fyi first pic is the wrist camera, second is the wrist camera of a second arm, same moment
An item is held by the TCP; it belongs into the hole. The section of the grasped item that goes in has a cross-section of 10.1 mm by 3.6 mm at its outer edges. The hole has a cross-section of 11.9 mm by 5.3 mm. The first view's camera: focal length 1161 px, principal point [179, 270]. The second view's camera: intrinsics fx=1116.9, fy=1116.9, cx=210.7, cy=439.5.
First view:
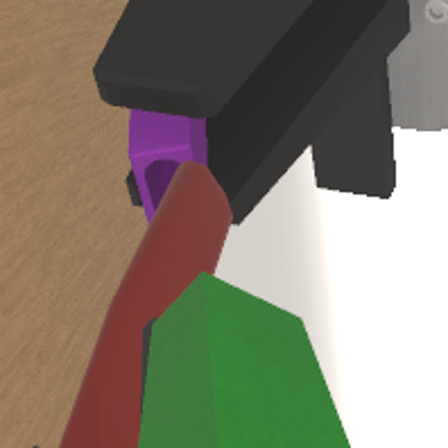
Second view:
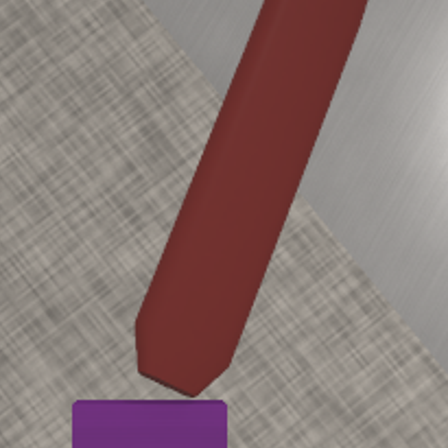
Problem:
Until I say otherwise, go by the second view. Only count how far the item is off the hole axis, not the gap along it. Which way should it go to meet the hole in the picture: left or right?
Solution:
Left

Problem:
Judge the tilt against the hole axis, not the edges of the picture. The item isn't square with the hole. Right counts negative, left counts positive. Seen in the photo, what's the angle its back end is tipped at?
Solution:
-21°

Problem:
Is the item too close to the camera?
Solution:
Yes.

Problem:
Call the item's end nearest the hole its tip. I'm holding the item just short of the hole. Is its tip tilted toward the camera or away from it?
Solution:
Toward the camera.

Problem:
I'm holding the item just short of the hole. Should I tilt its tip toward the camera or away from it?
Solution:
Away from the camera.

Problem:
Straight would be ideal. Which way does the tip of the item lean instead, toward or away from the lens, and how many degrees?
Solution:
Toward the lens, 6°
